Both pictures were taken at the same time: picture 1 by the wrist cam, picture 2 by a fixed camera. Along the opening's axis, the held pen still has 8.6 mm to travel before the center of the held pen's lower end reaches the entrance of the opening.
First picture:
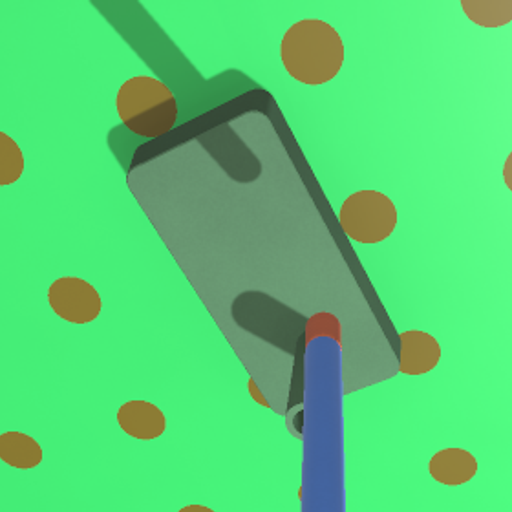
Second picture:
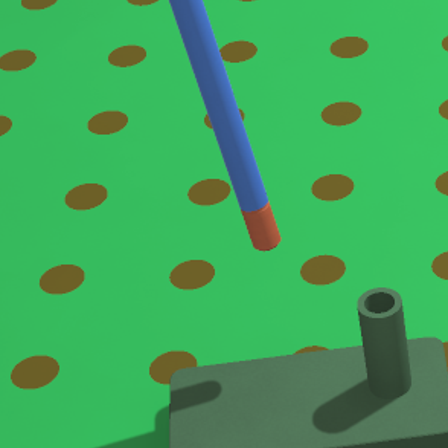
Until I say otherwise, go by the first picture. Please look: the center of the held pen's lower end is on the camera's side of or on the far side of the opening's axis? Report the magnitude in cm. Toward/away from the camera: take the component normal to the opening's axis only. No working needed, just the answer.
Camera's side, 3.3 cm
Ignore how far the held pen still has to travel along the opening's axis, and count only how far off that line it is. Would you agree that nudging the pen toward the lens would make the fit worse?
Yes
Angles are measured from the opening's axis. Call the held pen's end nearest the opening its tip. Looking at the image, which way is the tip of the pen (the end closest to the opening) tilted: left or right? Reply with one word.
left
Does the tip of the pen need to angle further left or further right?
Further right
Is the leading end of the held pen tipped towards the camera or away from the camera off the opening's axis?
Away
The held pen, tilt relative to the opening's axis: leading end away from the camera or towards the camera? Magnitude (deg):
Away, 11°
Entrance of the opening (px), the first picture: (309, 422)
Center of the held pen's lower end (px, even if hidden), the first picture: (323, 327)
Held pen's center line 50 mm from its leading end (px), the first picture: (323, 441)
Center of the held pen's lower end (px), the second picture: (268, 245)
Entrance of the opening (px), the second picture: (379, 302)
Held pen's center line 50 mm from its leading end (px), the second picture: (211, 76)
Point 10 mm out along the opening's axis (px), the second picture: (375, 273)
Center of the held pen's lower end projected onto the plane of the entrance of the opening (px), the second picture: (272, 269)
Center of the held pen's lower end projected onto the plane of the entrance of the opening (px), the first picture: (326, 304)
